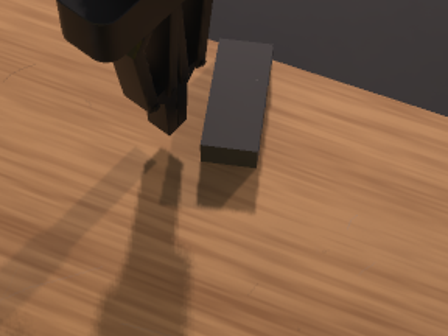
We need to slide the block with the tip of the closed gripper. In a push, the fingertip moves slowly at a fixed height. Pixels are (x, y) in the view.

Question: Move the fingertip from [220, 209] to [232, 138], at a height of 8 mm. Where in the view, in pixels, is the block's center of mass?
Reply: [237, 101]

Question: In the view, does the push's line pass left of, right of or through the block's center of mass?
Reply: Through it

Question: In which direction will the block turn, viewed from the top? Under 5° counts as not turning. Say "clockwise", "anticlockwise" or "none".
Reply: none
